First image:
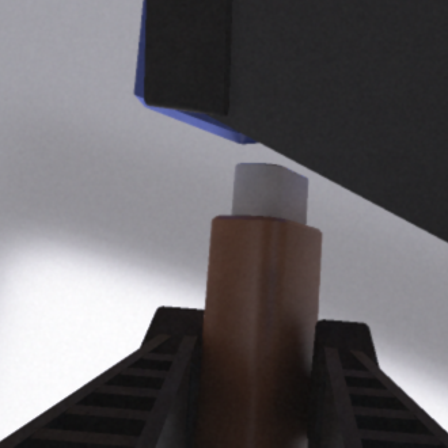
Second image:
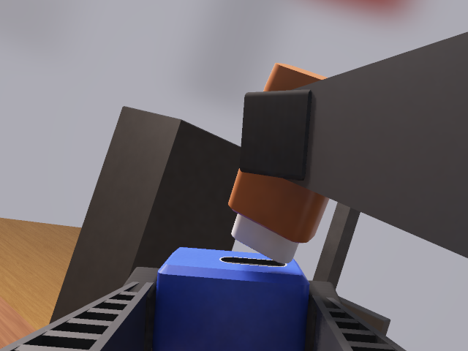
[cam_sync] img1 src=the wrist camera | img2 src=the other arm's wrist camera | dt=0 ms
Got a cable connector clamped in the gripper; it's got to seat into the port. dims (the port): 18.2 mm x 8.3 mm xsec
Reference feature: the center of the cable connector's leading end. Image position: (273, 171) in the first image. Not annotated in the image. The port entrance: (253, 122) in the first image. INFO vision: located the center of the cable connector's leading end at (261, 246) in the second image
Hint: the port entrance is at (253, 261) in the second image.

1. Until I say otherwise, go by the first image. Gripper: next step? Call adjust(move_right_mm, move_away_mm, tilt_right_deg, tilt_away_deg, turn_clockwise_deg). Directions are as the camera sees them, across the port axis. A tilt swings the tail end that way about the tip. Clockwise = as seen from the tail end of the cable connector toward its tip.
adjust(-4.2, 6.7, -4, 23, -25)

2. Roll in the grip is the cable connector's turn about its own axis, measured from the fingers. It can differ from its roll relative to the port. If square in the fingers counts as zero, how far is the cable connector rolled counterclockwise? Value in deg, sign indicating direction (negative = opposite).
21
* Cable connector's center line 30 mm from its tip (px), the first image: (260, 374)
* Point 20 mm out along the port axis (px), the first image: (238, 239)
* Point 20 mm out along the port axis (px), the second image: (258, 191)
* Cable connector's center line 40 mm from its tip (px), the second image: (312, 101)
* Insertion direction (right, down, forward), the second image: [-0.07, 1.00, 0.00]
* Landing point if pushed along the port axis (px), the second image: (259, 268)
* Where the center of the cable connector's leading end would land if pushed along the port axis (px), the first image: (278, 134)

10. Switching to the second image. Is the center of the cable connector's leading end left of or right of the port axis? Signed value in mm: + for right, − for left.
1.9

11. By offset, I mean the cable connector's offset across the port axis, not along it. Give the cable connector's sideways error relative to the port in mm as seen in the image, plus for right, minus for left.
+1.9 mm
